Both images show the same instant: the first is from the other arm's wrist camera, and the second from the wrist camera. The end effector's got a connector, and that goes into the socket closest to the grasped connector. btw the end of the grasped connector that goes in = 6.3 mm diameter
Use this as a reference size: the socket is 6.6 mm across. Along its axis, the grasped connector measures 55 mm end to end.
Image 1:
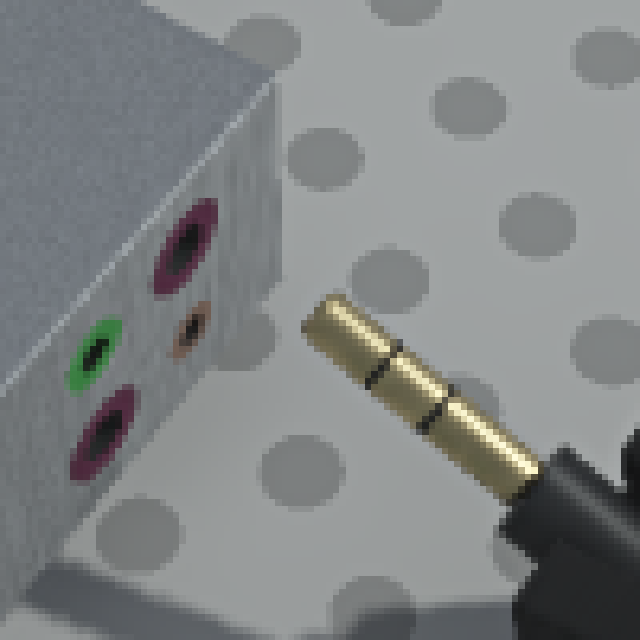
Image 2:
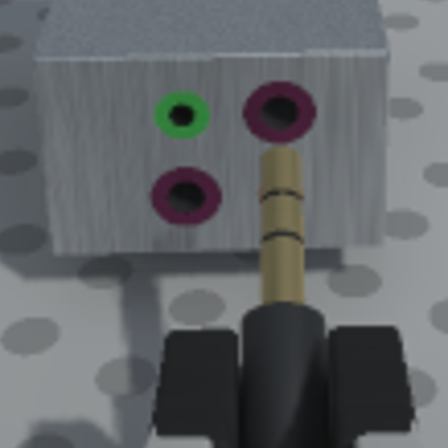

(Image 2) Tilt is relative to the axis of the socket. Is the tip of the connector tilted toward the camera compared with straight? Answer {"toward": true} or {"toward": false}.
{"toward": true}
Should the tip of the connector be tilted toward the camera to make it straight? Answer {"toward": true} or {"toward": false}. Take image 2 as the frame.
{"toward": false}
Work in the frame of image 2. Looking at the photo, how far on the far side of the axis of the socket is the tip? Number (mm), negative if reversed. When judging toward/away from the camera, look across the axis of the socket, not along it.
-3
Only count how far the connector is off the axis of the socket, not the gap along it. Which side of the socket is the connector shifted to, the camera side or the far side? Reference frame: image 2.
The camera side, 3 mm.
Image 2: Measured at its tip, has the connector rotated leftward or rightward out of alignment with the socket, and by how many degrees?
Rightward, 2°
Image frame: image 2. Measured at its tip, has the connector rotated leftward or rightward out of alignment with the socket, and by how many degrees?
Rightward, 2°
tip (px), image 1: x=314, y=309
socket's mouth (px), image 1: x=185, y=248
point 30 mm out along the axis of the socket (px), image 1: x=413, y=376
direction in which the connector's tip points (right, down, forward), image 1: [-0.77, -0.63, 0.04]
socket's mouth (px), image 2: x=279, y=112
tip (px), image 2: x=281, y=154
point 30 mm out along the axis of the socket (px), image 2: x=284, y=214
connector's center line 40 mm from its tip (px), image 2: x=283, y=391
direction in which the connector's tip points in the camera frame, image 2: [-0.02, -0.68, 0.73]
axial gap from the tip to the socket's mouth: 17 mm
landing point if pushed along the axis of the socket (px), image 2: x=278, y=100
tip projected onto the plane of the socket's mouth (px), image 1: x=183, y=236
